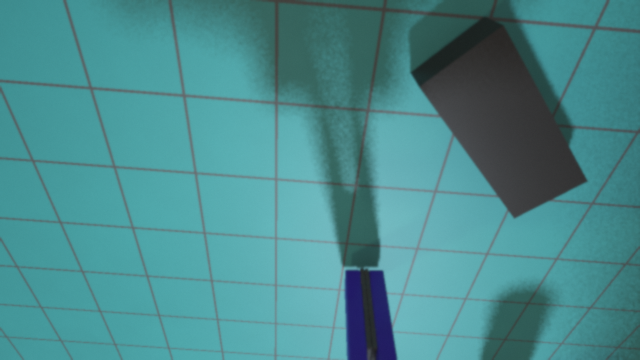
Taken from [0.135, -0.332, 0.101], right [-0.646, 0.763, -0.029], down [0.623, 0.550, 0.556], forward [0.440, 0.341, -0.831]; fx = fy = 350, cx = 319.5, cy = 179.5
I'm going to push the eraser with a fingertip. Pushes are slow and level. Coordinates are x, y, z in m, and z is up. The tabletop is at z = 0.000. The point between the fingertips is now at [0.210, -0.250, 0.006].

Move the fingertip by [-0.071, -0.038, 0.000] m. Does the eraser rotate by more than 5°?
Yes

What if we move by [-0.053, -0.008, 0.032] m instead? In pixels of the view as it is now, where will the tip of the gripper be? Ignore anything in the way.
[497, 257]
